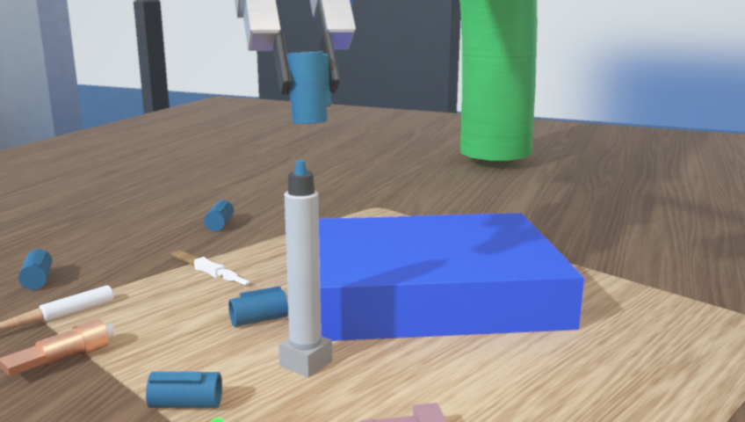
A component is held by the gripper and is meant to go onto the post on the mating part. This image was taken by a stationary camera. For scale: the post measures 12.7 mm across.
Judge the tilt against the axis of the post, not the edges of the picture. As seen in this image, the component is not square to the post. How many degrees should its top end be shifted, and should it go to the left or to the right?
2.9 degrees, to the right
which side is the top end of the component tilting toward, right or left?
left
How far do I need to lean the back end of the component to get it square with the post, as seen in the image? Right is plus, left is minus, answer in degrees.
2.9°
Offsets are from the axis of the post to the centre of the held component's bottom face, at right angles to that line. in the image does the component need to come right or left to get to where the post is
left
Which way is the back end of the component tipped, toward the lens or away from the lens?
Away from the lens
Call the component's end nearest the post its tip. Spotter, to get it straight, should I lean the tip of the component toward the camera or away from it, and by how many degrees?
Away from the camera, 4.4°
